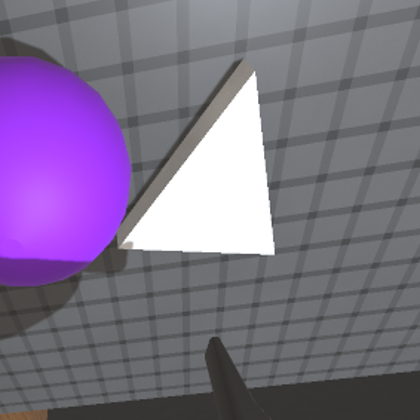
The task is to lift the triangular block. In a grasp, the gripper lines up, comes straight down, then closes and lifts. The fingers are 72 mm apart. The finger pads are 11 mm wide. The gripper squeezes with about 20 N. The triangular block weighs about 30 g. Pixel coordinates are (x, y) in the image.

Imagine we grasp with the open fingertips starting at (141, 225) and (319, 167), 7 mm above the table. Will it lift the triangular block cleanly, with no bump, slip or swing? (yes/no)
no
